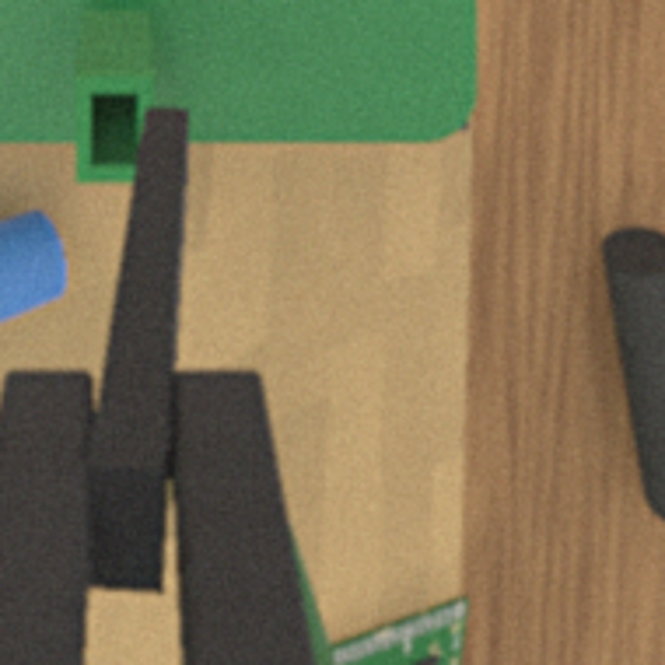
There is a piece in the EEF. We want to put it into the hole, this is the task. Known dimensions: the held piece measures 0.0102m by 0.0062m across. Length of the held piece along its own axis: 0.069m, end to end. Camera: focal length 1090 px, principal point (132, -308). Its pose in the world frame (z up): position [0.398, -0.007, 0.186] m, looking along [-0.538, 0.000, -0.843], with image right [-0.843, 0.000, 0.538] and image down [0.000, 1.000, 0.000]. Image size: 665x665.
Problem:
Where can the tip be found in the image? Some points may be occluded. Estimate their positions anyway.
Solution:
(166, 142)
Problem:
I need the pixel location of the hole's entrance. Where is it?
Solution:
(114, 130)
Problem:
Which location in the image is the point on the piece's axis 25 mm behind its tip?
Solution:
(156, 234)
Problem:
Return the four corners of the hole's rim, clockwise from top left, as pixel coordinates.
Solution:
(90, 92), (138, 92), (138, 167), (90, 167)
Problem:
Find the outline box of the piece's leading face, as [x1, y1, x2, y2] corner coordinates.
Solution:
[145, 106, 188, 178]
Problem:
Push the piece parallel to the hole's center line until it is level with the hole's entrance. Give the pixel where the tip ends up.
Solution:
(166, 130)
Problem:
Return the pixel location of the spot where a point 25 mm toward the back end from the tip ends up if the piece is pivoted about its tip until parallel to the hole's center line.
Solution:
(173, 228)
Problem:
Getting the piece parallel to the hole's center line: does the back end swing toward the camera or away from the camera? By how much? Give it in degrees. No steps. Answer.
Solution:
toward, 2°
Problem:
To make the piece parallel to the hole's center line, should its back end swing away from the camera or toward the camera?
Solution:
toward
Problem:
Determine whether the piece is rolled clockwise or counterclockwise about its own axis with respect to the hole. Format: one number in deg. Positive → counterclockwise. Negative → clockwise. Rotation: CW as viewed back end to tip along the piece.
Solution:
0
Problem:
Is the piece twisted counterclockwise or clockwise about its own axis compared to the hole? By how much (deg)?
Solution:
0°
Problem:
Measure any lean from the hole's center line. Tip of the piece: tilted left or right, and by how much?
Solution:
Right by 5°
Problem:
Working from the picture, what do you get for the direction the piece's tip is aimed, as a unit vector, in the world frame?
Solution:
[-0.60, -0.03, -0.80]
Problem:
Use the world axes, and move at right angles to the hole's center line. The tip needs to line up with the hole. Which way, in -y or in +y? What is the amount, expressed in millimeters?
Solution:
0.0 mm
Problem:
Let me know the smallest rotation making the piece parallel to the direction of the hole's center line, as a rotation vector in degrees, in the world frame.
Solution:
[2, -5, -1]
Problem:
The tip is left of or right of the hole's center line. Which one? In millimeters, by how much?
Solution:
right, 7.6 mm
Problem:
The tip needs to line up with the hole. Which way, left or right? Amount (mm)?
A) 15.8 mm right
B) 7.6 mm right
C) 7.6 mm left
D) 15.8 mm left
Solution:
C
